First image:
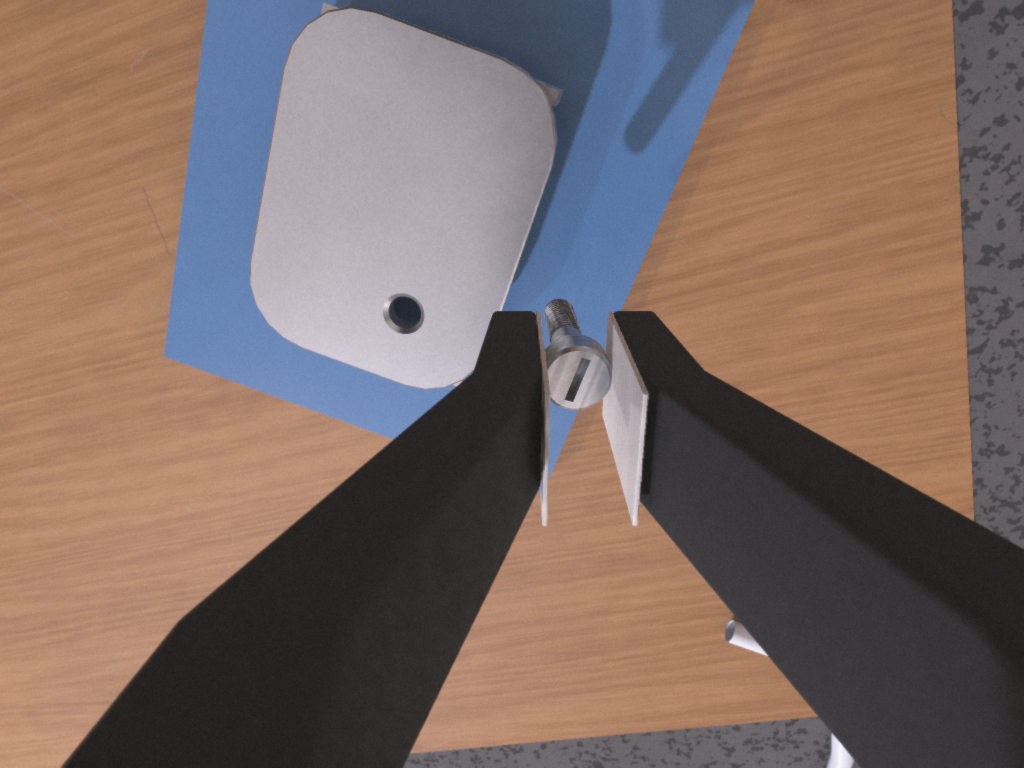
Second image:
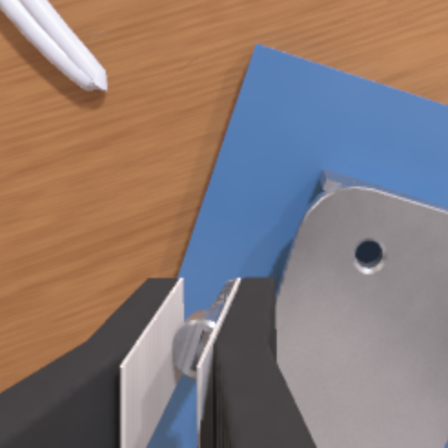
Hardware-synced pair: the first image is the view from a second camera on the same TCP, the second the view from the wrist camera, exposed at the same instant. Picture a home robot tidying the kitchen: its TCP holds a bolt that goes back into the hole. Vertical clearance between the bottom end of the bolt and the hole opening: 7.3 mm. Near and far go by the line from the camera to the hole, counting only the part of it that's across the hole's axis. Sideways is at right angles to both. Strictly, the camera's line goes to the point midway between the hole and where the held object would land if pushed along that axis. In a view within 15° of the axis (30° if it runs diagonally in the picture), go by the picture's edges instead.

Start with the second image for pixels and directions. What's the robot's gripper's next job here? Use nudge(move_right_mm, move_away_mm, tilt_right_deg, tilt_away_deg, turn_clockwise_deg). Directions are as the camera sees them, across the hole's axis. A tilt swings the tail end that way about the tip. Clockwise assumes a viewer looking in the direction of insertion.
nudge(34.3, -0.1, 9, 3, 0)
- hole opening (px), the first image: (403, 313)
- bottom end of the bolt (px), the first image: (558, 312)
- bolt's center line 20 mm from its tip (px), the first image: (569, 352)
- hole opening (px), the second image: (369, 255)
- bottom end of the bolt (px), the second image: (235, 290)
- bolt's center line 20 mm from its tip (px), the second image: (214, 326)
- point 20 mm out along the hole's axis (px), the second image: (382, 286)
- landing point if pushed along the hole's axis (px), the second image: (237, 279)
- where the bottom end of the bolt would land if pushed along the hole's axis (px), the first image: (561, 301)
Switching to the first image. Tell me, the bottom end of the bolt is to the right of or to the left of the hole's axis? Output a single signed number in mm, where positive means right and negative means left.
27.8
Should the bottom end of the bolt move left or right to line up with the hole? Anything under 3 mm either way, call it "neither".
left
